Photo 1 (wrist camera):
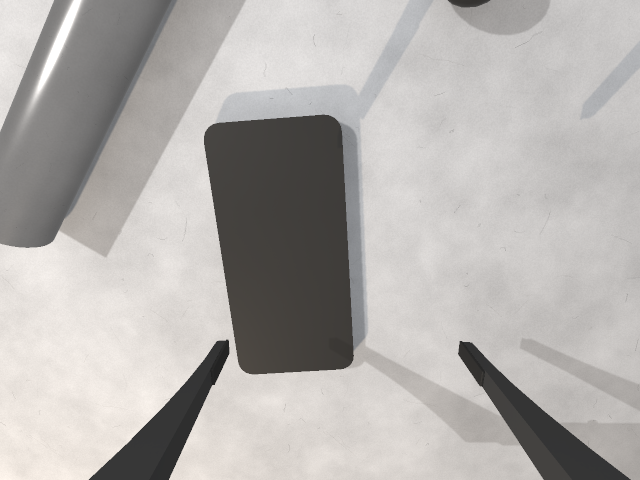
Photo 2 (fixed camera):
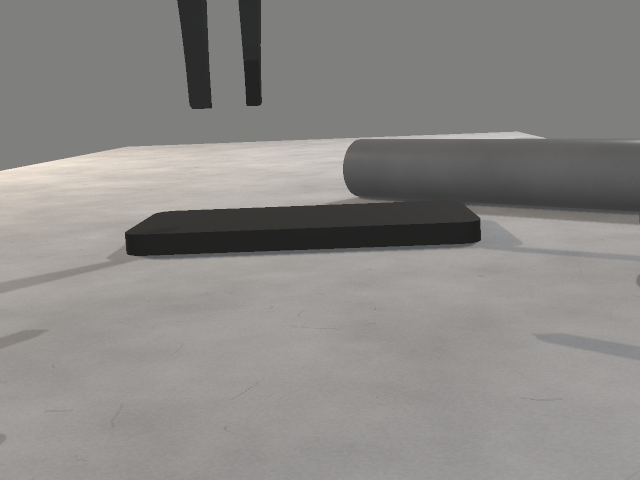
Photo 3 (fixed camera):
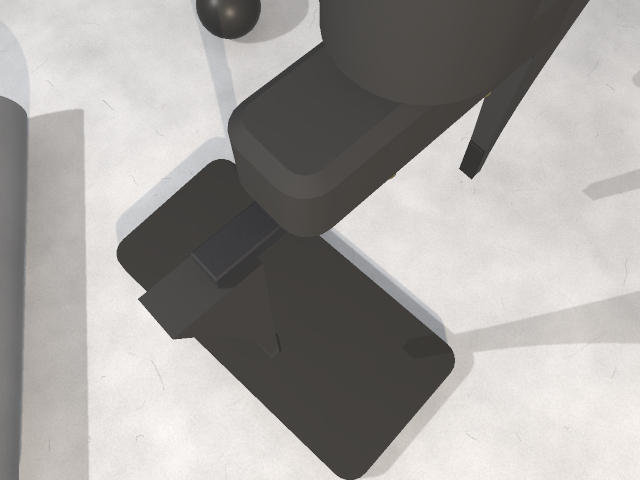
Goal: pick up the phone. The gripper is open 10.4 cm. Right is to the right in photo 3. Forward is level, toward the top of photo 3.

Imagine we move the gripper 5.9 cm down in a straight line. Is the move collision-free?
No.
